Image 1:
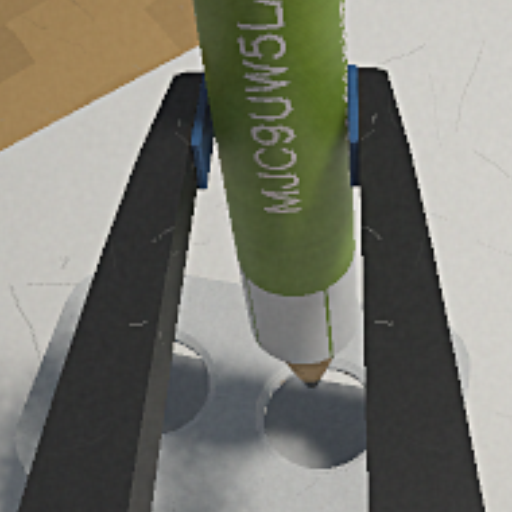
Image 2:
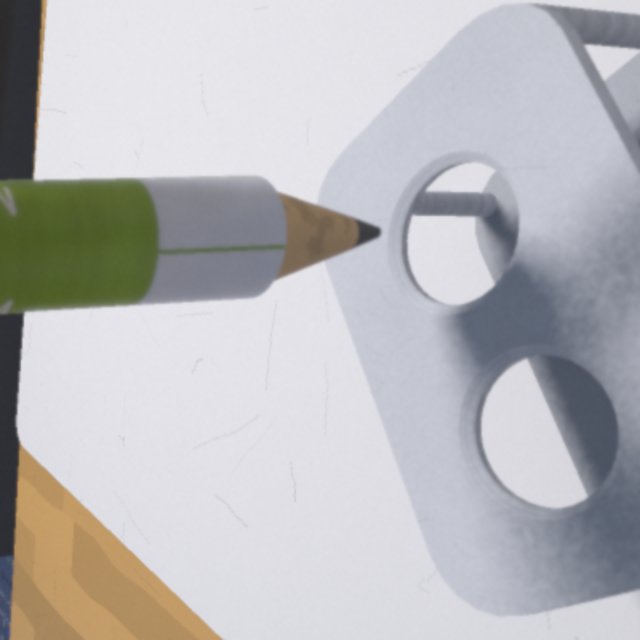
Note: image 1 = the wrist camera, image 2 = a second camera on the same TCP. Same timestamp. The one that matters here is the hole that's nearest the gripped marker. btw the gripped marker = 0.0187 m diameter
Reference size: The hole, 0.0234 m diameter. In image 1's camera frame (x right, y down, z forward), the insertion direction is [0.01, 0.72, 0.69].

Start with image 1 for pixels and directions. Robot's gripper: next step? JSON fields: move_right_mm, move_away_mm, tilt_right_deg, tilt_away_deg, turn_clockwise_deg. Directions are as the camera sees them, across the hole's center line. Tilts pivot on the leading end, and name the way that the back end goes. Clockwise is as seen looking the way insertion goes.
{"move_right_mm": 0.9, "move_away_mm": 1.0, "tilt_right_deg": 0, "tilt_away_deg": -3, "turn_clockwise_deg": 0}
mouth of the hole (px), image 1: (320, 413)
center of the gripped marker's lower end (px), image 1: (312, 384)
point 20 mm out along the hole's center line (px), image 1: (315, 369)
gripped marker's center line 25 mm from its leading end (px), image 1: (303, 312)
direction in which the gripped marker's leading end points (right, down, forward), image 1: [0.01, 0.76, 0.65]
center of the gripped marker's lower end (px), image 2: (377, 232)
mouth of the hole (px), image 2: (449, 234)
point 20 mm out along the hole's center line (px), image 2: (349, 233)
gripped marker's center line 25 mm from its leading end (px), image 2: (238, 238)
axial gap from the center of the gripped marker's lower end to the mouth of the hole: 16 mm
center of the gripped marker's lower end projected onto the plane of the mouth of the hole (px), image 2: (455, 233)
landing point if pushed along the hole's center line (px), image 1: (316, 418)
